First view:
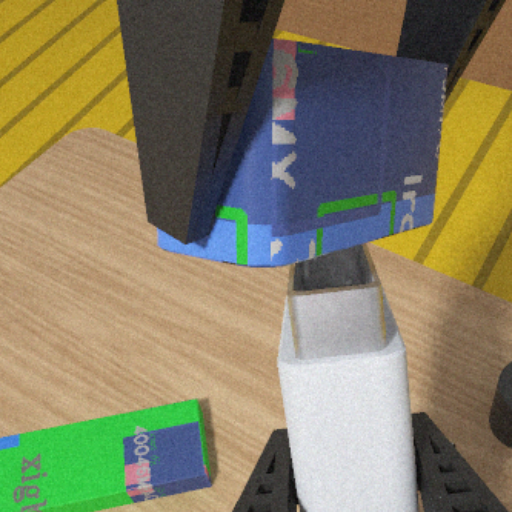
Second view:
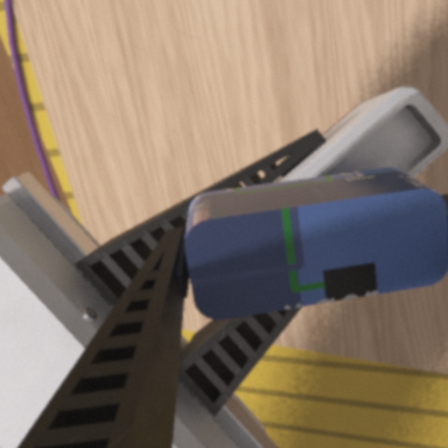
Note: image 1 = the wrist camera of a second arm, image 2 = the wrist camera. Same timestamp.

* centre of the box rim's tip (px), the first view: [330, 260]
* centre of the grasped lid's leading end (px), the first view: [313, 232]
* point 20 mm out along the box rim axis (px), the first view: [317, 147]
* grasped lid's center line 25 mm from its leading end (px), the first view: [319, 55]
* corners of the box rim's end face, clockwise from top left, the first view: [293, 242], [362, 234], [382, 286], [285, 297]
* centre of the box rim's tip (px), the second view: [365, 174]
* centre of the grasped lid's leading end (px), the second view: [304, 221]
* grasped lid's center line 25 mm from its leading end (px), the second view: [322, 253]
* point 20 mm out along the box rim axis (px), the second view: [378, 179]
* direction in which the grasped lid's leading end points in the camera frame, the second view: [-0.16, -0.20, 0.97]
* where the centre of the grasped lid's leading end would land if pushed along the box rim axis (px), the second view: [302, 217]
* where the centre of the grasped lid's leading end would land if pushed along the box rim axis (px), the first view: [320, 286]

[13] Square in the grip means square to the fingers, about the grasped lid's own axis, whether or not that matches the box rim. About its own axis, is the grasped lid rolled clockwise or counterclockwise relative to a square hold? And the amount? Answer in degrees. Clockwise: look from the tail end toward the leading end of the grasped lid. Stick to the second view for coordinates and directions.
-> clockwise, 0.8°

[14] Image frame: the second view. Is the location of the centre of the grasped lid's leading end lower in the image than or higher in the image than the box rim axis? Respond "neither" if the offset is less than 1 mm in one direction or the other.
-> lower

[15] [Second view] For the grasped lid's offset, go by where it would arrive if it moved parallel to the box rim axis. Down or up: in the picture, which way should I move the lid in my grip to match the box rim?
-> up

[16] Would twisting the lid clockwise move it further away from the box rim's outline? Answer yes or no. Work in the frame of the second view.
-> Yes

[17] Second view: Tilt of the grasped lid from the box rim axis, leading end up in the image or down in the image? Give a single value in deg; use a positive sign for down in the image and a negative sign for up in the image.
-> -7.5

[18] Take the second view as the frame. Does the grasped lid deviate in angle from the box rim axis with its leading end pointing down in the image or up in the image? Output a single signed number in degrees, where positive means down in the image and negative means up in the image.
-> -7.5

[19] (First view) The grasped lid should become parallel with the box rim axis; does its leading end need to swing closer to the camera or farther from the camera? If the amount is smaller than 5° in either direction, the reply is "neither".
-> neither
